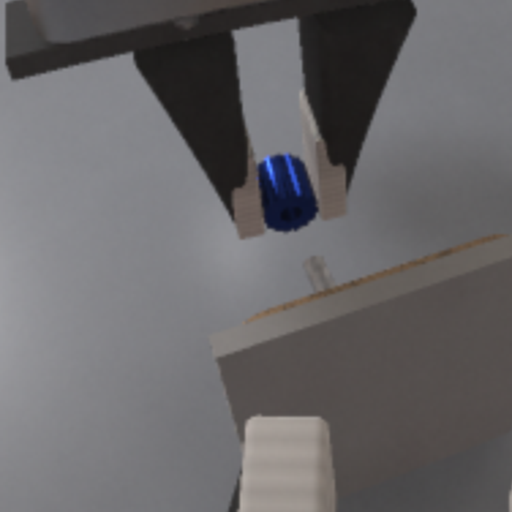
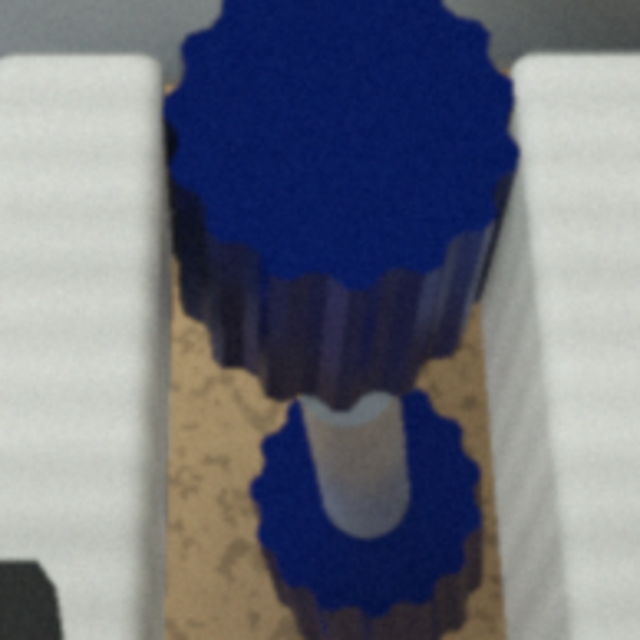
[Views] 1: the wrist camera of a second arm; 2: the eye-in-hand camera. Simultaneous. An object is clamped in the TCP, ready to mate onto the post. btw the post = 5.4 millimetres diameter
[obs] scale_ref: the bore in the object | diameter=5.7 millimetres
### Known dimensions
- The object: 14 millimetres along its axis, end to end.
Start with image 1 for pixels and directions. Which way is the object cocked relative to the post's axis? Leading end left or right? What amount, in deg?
6 degrees left
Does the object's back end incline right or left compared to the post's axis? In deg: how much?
6 degrees right
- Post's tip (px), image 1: [313, 262]
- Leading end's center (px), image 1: [291, 213]
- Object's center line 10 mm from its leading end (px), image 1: [282, 185]
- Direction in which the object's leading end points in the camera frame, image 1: [0.29, 0.77, -0.57]
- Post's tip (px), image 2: [346, 375]
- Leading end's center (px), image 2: [328, 253]
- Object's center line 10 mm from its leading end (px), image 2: [337, 161]
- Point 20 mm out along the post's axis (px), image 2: [321, 221]
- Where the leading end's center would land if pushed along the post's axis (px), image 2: [348, 376]
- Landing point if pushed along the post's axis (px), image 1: [313, 262]
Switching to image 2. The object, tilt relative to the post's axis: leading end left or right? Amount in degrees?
6 degrees left
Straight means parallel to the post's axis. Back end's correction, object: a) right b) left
b
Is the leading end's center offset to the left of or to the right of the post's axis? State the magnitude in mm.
0.1 mm right
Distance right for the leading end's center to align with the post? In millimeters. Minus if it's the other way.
-0.1
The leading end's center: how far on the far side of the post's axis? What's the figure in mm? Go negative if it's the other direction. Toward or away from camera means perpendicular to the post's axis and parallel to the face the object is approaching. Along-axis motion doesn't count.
-0.1
